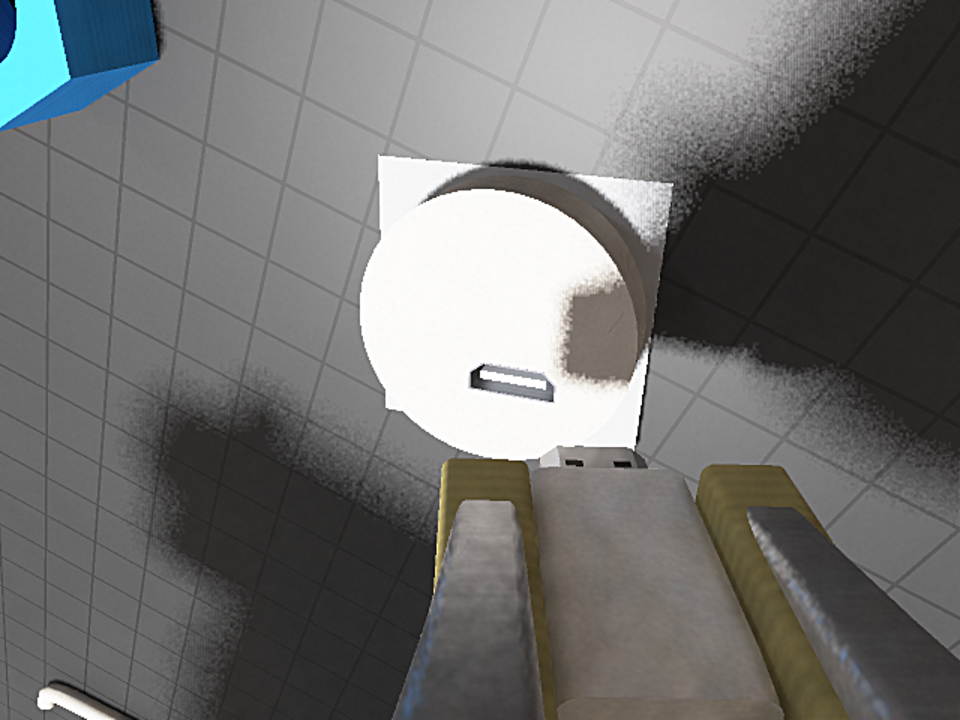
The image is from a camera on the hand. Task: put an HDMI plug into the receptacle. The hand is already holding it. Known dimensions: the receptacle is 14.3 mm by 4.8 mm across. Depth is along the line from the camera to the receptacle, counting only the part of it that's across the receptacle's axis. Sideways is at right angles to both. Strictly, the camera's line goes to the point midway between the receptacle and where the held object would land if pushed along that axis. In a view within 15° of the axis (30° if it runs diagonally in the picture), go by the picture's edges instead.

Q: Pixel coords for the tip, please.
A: (591, 459)

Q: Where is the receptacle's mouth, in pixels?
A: (511, 381)

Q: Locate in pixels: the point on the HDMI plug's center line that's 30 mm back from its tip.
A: (635, 630)

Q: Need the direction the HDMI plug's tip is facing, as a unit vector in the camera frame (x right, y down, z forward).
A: [-0.01, -0.45, 0.89]

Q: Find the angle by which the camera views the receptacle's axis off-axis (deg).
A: 31 degrees

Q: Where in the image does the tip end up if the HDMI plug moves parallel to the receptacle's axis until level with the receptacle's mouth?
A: (614, 392)

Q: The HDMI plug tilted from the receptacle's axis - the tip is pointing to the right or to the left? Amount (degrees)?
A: Left, 17 degrees

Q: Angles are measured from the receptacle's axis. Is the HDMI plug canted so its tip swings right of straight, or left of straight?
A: Left

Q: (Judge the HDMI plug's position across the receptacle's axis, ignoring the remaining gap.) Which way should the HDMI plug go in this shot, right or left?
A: It should go left.

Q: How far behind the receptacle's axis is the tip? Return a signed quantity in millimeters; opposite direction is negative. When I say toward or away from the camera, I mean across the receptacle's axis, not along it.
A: -6.5
